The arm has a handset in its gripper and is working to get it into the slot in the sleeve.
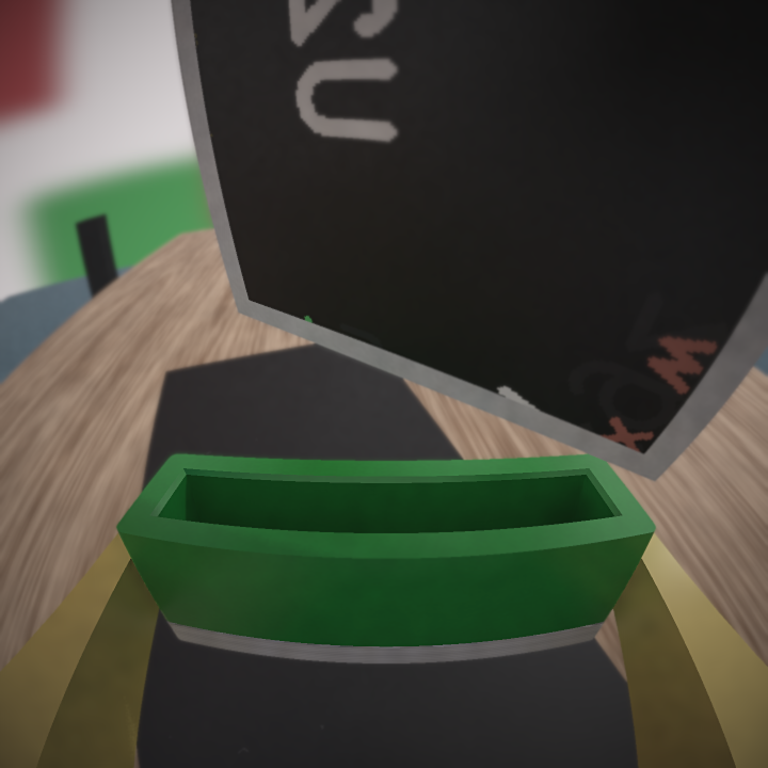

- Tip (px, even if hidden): [431, 373]
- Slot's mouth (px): [386, 502]
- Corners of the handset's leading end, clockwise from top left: [251, 316], [270, 300], [645, 445], [641, 474]
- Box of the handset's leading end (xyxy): [251, 300, 645, 474]
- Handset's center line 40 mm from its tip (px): [457, 25]
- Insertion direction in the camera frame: [0.00, 0.93, 0.38]
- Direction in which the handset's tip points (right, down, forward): [0.01, 0.67, 0.75]
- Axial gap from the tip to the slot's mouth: 17.3 mm
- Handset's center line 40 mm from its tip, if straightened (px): [435, 62]
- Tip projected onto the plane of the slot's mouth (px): [425, 481]
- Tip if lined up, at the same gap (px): [386, 388]
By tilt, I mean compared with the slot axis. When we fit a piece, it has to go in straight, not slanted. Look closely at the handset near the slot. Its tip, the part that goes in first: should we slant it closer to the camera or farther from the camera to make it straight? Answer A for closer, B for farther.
A
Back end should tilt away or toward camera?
away
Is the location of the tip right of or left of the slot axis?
Right
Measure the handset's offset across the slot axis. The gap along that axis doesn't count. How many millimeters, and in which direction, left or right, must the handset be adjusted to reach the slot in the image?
5.5 mm, left
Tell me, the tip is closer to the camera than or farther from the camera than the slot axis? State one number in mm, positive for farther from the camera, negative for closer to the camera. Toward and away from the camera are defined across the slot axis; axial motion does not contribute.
5.3
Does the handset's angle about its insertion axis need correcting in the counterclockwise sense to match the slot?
Yes.
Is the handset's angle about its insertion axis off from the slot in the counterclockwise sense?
No.
